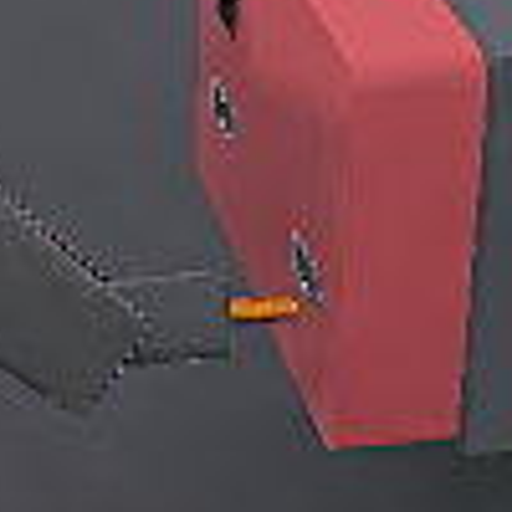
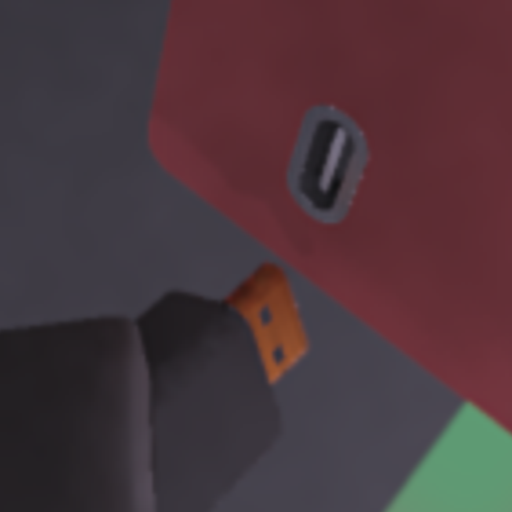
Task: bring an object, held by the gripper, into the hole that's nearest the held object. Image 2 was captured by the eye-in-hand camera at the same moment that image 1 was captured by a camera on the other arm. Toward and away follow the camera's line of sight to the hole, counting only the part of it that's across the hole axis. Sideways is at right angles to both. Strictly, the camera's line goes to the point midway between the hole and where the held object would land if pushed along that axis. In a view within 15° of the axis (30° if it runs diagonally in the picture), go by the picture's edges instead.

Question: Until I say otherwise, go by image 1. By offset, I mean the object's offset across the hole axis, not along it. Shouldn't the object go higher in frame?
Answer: Yes
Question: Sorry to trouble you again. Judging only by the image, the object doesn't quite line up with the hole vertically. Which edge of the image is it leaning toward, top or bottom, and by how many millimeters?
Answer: Bottom, 3.5 mm
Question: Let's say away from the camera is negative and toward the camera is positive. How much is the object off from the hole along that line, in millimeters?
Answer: +9.6 mm
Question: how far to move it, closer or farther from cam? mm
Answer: farther, 9.6 mm
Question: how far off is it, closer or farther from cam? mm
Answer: closer, 9.6 mm
